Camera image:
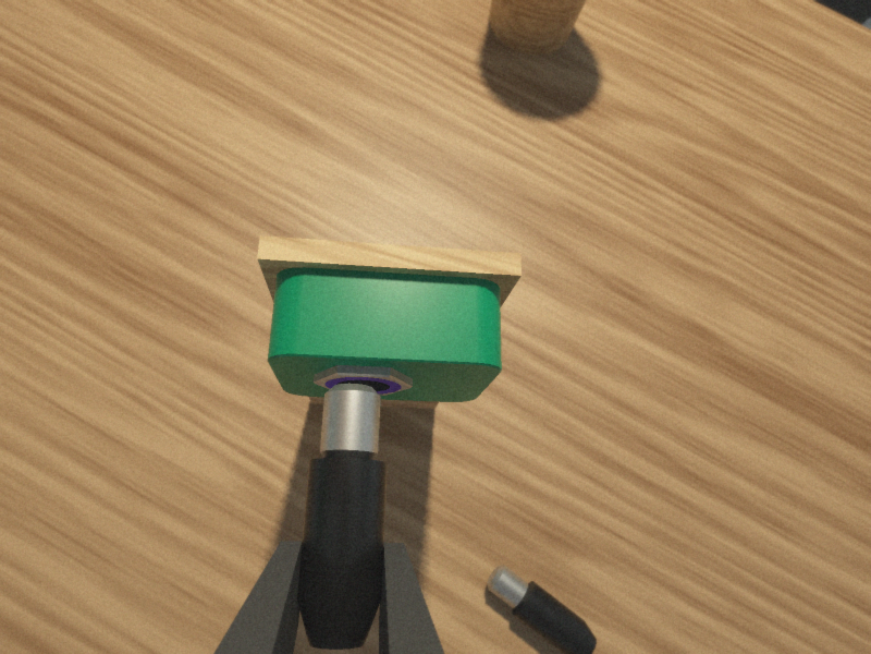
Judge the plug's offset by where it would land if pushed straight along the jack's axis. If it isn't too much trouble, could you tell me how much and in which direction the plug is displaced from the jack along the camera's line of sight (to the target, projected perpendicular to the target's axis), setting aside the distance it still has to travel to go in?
9.8 mm toward the camera

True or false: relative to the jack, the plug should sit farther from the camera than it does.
True

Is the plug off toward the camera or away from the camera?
toward the camera

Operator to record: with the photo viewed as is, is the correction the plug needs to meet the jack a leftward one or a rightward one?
Rightward

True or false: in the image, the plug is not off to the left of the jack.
False

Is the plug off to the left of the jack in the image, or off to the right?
It's off to the left.
